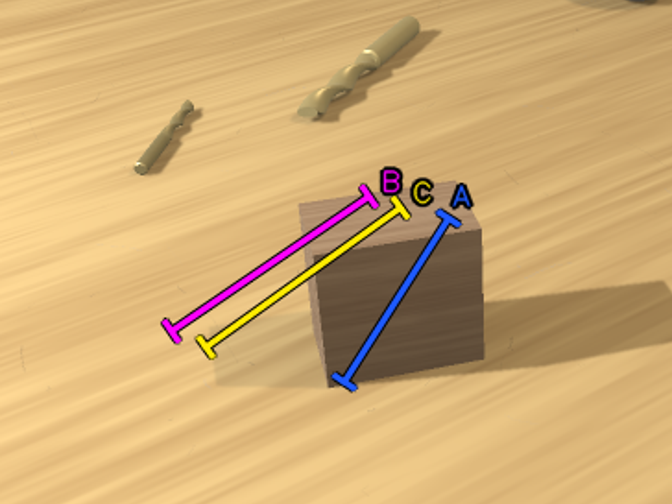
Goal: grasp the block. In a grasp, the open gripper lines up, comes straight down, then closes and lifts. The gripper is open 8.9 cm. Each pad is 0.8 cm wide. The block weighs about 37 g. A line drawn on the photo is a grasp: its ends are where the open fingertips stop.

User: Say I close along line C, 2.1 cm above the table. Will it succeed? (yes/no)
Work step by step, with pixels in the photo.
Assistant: Open fingertips: (205, 347) and (400, 207)
Way in: clear.
The fingers overlap it by 2.5 cm from their tips.
They only catch its edge, so the first finger pushes it aside.
Answer: no
